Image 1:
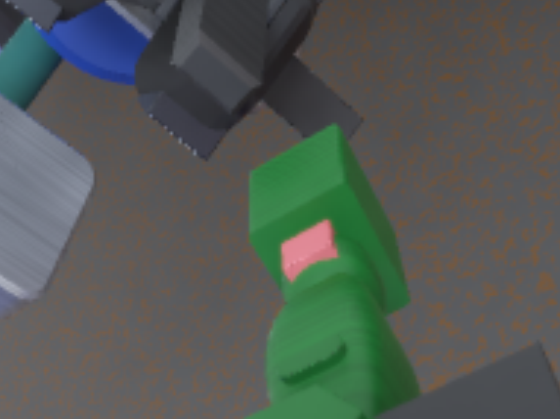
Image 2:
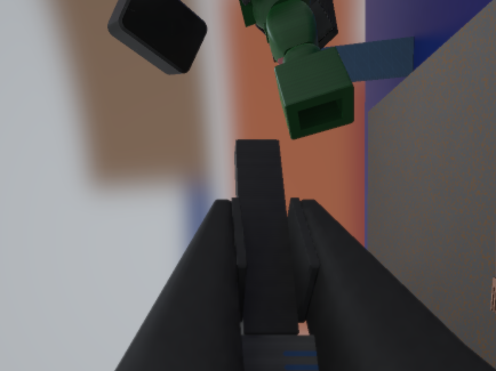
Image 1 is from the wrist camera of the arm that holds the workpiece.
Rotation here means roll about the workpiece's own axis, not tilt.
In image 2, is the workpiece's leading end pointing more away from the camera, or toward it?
toward
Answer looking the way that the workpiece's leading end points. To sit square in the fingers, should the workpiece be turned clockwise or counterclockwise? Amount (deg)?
clockwise, 30.1 deg
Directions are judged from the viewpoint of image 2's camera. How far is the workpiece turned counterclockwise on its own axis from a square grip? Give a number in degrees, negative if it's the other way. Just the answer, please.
-30.1
